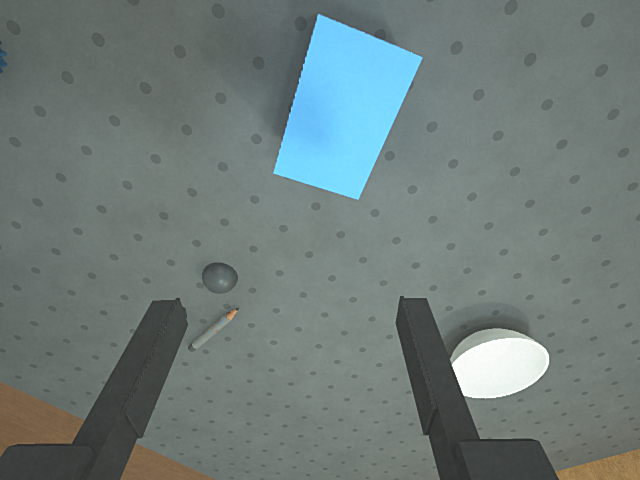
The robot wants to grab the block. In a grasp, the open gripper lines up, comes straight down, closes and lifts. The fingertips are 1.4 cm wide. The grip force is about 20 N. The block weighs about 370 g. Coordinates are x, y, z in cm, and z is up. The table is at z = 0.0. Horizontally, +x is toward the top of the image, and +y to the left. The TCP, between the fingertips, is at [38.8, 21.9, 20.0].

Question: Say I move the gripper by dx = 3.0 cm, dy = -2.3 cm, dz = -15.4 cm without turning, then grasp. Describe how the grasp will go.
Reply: It's held firmly, and lifts cleanly.

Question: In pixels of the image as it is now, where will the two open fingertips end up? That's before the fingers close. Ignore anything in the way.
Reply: [281, 113] and [392, 112]

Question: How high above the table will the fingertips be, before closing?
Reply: 4.6 cm

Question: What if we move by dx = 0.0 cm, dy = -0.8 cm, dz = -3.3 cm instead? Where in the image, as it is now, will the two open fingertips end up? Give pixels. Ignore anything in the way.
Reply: [227, 255] and [401, 254]

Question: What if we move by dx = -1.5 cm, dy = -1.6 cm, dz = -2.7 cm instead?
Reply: [247, 291] and [417, 289]

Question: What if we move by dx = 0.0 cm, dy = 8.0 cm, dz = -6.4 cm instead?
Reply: [66, 219] and [215, 218]

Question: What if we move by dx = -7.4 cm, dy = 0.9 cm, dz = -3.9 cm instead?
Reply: [219, 353] and [351, 352]
